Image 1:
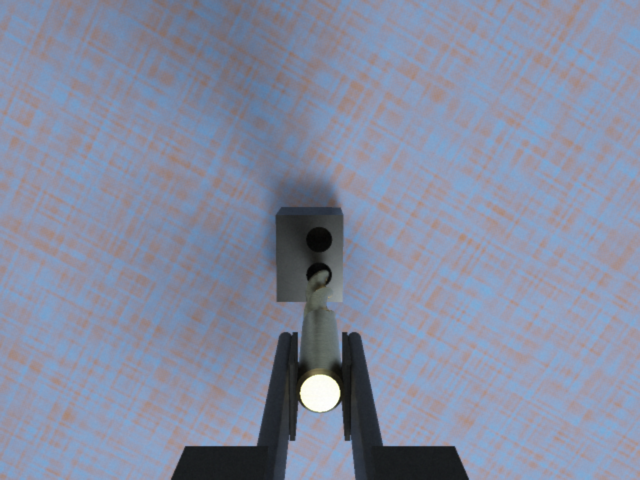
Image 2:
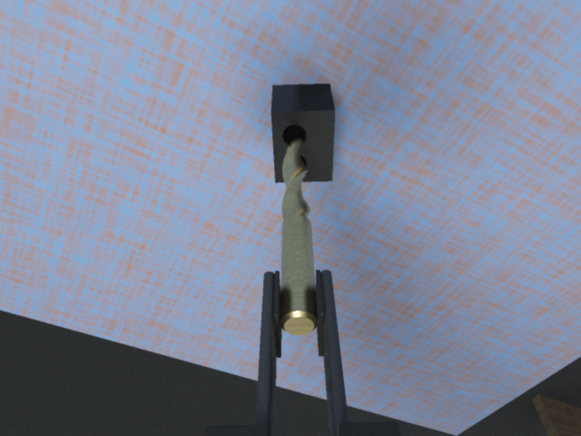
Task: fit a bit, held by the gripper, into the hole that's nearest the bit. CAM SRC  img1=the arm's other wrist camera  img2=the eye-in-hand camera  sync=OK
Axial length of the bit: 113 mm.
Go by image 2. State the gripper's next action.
It's lined up and straight, so push it straight in.
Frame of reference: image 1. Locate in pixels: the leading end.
(319, 280)
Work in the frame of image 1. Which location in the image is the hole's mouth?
(319, 274)
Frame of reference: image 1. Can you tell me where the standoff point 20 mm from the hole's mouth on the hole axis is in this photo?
(319, 285)
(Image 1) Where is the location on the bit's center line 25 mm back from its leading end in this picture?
(319, 295)
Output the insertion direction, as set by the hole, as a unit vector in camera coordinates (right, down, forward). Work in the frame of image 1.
[0.00, -0.17, 0.98]
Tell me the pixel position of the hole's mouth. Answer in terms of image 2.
(294, 135)
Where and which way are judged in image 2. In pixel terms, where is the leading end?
(294, 146)
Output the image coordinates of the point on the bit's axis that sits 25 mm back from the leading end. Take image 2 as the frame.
(295, 173)
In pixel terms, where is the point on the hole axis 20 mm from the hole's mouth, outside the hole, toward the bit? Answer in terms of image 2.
(295, 155)
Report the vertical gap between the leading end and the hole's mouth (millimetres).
11.6
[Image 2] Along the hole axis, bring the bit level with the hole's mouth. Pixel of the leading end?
(294, 136)
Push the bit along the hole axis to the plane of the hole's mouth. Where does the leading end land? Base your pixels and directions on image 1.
(319, 274)
